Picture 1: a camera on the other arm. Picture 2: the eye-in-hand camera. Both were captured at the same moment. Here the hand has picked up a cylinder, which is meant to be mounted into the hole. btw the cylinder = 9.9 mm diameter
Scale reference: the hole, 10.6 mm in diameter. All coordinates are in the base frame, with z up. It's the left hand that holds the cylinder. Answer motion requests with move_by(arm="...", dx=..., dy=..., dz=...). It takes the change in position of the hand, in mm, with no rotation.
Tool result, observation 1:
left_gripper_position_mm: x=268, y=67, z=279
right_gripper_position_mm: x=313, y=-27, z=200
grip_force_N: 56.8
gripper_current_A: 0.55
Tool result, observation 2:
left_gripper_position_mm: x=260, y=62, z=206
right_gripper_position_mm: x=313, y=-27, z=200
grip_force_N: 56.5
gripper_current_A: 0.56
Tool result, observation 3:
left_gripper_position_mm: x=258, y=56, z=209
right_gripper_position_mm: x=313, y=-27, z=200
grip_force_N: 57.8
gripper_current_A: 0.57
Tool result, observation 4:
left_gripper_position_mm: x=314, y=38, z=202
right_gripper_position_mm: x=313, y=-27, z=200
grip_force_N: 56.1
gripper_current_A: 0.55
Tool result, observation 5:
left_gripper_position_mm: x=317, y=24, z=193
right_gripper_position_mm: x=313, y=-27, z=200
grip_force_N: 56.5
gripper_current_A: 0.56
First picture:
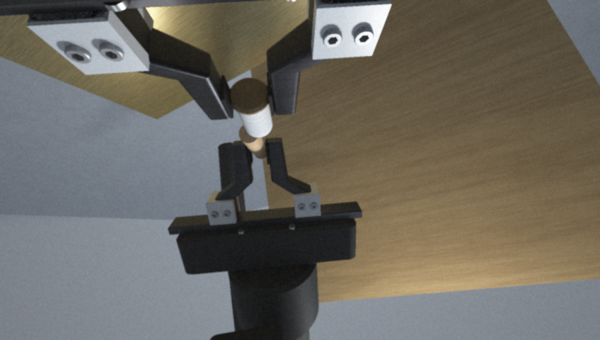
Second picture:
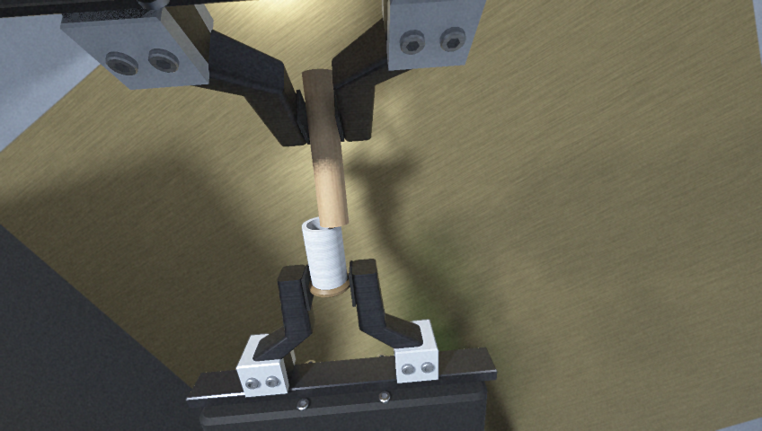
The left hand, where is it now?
x=317, y=24, z=193
